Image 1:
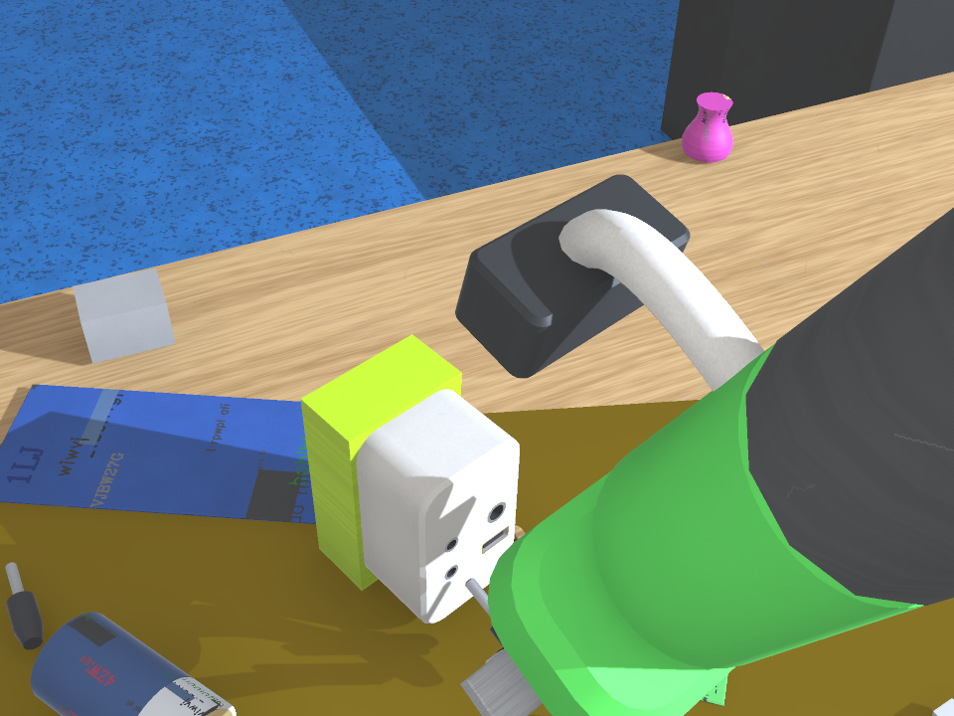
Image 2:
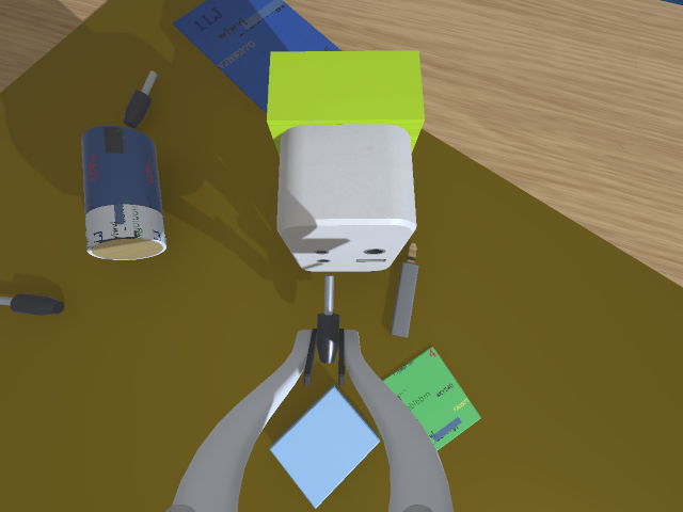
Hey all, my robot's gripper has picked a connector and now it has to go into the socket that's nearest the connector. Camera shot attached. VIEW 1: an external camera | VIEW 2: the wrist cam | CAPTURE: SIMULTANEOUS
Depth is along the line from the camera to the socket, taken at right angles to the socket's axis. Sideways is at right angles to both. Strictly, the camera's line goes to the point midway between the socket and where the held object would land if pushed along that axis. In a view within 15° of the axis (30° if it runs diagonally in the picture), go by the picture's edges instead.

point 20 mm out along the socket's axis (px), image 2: (323, 306)
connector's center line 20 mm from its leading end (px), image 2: (328, 319)
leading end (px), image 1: (468, 580)
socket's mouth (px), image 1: (451, 572)

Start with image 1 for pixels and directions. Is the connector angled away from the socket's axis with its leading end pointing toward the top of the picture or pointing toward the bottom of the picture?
up

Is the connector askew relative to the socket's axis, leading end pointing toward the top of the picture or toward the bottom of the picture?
up

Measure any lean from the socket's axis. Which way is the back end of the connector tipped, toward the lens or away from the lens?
Away from the lens

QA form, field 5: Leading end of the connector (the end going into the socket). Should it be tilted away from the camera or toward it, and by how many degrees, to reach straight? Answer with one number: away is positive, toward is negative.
12.5°
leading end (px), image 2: (329, 274)
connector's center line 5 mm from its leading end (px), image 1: (477, 591)
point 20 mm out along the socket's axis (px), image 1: (490, 608)

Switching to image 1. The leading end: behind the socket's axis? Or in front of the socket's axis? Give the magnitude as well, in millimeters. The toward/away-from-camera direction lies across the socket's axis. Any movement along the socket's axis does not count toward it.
2 mm behind

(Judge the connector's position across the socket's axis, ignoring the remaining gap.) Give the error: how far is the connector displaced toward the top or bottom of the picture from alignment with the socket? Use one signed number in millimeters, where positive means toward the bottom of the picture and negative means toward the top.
-2 mm
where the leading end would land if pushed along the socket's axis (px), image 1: (457, 570)
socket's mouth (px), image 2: (323, 260)
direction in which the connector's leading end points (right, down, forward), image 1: [-0.62, -0.70, 0.36]
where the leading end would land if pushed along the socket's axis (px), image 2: (329, 261)
